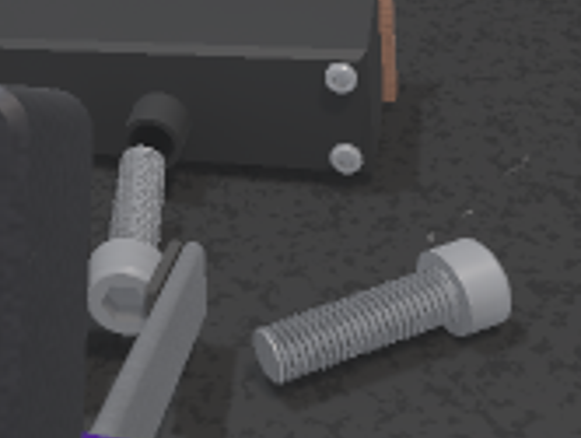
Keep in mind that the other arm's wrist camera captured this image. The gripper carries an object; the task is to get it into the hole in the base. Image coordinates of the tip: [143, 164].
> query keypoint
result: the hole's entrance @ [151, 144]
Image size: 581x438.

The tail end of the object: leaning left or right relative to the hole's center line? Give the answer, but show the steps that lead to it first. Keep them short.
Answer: Tip at [143, 164]
30 mm back along its center line: [131, 250]
If it were straight, that would be at [109, 249]
The difference has a component of 21.3 px right
At about 5.27 px/mm, that's 21.3 / 5.27 = 4.0 mm
Its tail end leans asin(4.0 / 30) = 8° that way, so its tip points left
Answer: Right

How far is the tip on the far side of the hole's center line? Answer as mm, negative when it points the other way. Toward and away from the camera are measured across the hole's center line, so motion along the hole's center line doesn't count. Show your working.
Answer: Tip at [143, 164], hole at [151, 144]
Gap along the axis ≈ 8.0 mm
Pushed straight in, it lands at [151, 144]
Its miss has a component of 0.0 px away from the camera
Scale that way ≈ 3.71 px/mm
Offset = 0.0 / 3.71 = 0.0 mm
Answer: 0.0

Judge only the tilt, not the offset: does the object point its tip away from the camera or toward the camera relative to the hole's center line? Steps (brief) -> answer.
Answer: Tip at [143, 164]
30 mm back along its center line: [131, 250]
If it were straight, that would be at [109, 249]
The difference has a component of 6.7 px toward the camera
At about 4.02 px/mm, that's 6.7 / 4.02 = 1.7 mm
Its tail end leans asin(1.7 / 30) = 3° that way, so its tip points away from the camera
Answer: Away

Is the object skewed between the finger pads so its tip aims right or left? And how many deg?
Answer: Left, 8°
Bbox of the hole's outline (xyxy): [127, 124, 174, 164]
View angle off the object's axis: 34°
